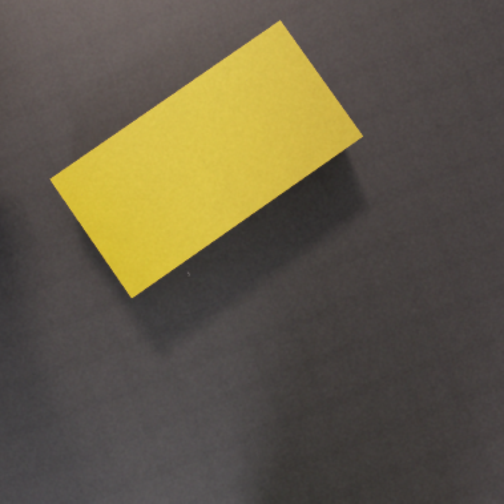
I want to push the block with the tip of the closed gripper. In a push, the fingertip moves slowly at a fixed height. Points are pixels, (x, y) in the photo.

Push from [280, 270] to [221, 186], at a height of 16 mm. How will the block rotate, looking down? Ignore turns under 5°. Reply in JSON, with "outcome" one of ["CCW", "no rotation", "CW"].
{"outcome": "no rotation"}
